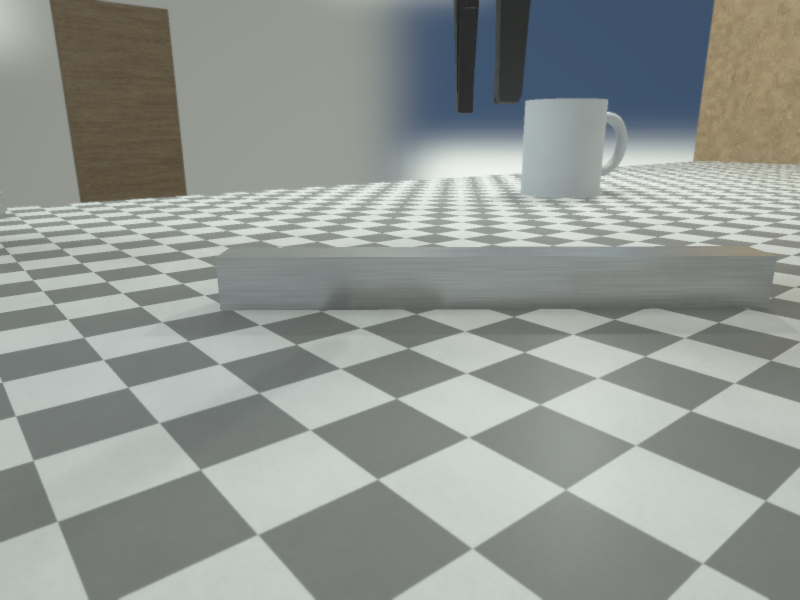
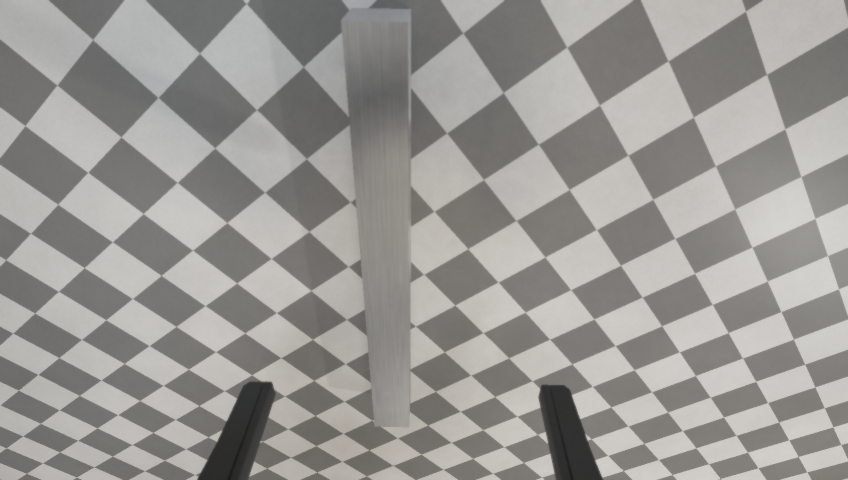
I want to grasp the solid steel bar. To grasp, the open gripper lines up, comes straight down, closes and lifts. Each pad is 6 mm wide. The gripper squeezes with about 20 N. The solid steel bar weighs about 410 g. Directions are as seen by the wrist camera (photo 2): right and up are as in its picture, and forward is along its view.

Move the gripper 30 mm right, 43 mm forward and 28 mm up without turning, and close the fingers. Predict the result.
A finger hits the solid steel bar on the way in.
